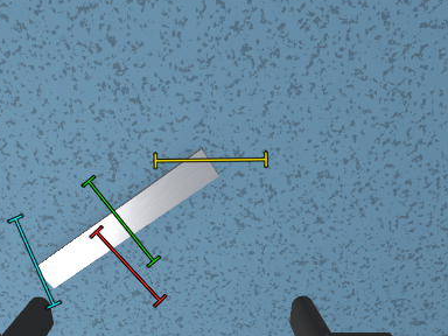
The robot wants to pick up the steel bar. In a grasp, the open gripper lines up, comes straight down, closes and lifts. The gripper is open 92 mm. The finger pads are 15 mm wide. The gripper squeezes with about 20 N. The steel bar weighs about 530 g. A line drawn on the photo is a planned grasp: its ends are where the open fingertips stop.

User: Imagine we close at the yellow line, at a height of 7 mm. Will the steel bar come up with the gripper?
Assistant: No
